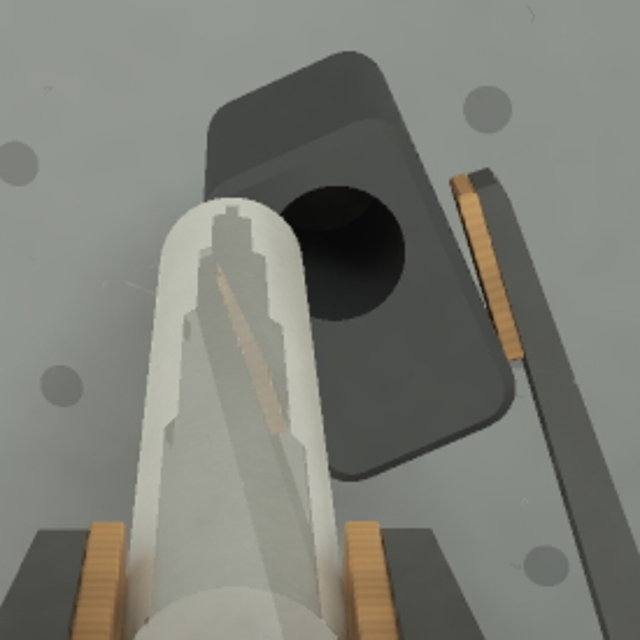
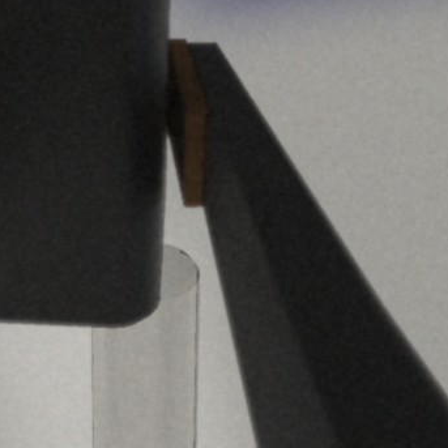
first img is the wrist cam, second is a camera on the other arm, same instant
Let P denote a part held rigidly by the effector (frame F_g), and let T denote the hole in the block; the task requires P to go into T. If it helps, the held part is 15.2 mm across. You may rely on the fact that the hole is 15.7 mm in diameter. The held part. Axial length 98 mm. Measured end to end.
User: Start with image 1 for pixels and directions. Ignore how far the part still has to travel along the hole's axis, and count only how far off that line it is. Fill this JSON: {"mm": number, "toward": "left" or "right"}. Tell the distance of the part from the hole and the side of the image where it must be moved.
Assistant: {"mm": 11.7, "toward": "right"}
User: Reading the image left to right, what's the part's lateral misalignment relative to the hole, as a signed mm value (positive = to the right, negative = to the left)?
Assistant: -11.7 mm
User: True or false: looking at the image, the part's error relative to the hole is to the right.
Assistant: False
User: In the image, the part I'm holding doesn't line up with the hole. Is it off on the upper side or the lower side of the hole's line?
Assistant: upper
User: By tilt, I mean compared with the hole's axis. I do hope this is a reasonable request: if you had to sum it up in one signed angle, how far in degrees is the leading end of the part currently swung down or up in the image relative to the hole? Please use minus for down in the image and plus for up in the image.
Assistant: +2°
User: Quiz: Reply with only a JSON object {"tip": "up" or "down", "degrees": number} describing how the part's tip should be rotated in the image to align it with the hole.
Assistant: {"tip": "down", "degrees": 2}
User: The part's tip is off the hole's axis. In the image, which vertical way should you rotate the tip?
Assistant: Down
